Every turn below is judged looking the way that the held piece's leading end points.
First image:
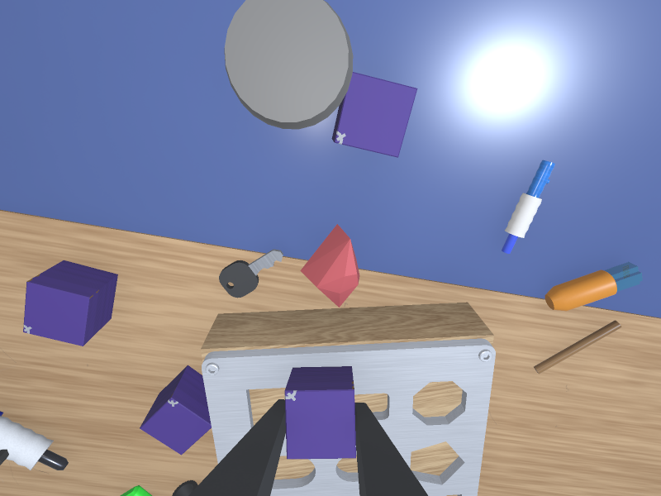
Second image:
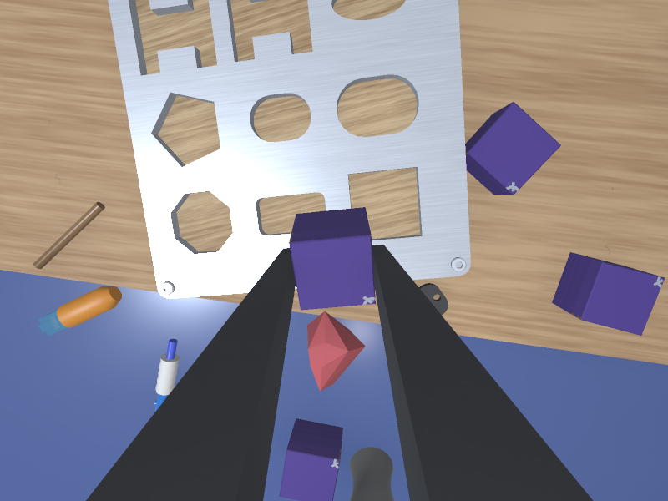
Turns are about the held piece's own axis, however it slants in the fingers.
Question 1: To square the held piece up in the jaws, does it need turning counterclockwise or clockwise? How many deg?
Clockwise, 3°
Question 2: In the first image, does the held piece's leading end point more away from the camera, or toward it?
Away
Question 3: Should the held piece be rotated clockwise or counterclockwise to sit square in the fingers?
Clockwise
